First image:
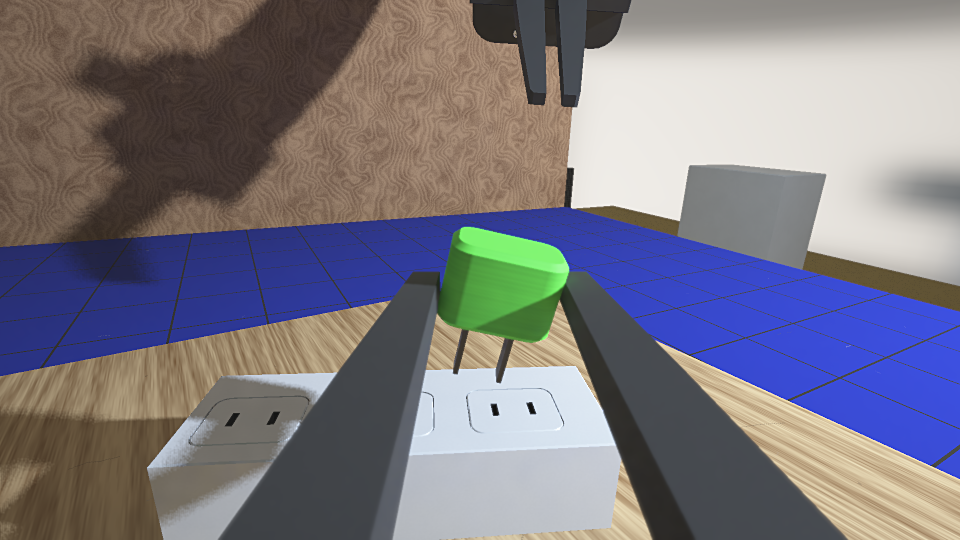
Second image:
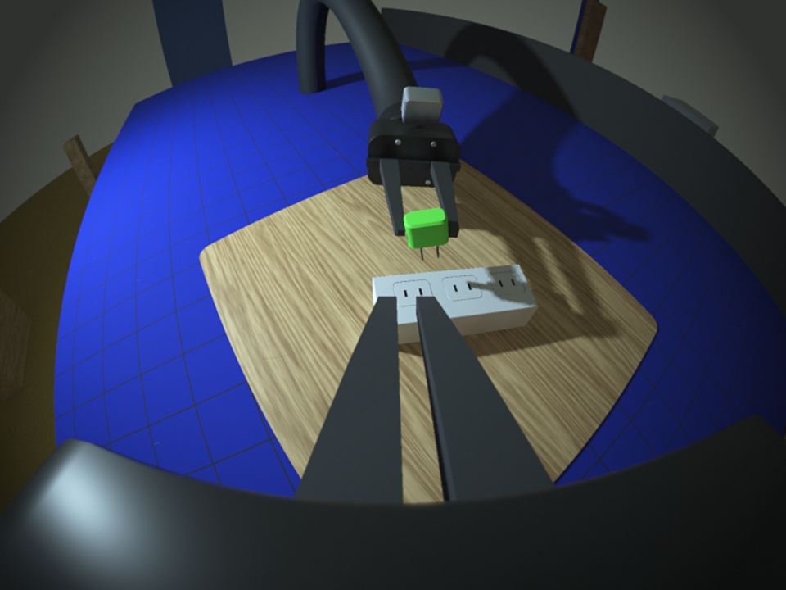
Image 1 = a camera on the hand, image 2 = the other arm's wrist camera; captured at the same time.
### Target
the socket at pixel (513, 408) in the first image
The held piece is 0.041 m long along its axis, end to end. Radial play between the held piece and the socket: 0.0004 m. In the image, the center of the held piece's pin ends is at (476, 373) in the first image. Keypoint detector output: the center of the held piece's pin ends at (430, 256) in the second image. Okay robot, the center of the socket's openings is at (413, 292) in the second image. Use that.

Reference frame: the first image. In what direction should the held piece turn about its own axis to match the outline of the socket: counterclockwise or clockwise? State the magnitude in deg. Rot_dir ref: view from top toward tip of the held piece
Counterclockwise, 6°
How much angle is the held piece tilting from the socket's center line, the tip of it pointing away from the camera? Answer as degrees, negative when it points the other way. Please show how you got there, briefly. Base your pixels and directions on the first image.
If it were straight, the held piece would be seen about 60° from end-on
It's seen about 57° from end-on
Its top leans 60 - 57 = 3° toward the camera, so its tip points away from the camera
Final answer: 3
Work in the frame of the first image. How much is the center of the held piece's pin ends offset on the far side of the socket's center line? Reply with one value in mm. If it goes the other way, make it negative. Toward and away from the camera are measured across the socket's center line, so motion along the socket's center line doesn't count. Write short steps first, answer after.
The first image: tip at (476, 373), socket at (513, 408)
The second image: tip at (430, 256), socket at (413, 292)
Let g be the gap along the axis, d the offset away from the first image's camera, and s the offset to the right in the first image
s ≈ -12.0 mm
In the first image it looks 9.1 mm out along the axis: 0.83 g + 0.56 d + 0.02 s = 9.1
In the second image it looks 30.5 mm out along the axis: 0.6 g - 0.8 d - 0.11 s = 30.5
Solving: g = 23.8 mm, d = -18.6 mm
Final answer: -18.6
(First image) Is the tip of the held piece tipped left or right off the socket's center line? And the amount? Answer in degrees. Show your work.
Tip at (476, 373)
30 mm back along its center line: (501, 281)
If it were straight, that would be at (479, 275)
The difference has a component of 22.3 px right
At about 3.7 px/mm, that's 22.3 / 3.7 = 6.0 mm
Its top leans asin(6.0 / 30) = 12° that way, so its tip points left
Final answer: Left, 12°
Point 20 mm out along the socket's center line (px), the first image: (516, 357)
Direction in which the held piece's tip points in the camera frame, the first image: [-0.23, 0.90, 0.36]
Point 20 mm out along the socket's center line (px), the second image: (415, 277)
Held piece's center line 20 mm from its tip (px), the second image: (427, 237)
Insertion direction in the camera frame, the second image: [-0.03, 0.58, 0.81]
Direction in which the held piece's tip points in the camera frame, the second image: [0.17, 0.62, 0.77]
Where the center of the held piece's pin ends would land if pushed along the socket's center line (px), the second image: (426, 275)
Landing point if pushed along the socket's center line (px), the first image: (474, 442)
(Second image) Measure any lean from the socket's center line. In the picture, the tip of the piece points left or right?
right
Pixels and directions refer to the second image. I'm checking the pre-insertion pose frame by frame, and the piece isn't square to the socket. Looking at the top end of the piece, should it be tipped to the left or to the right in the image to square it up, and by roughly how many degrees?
To the right, about 12°
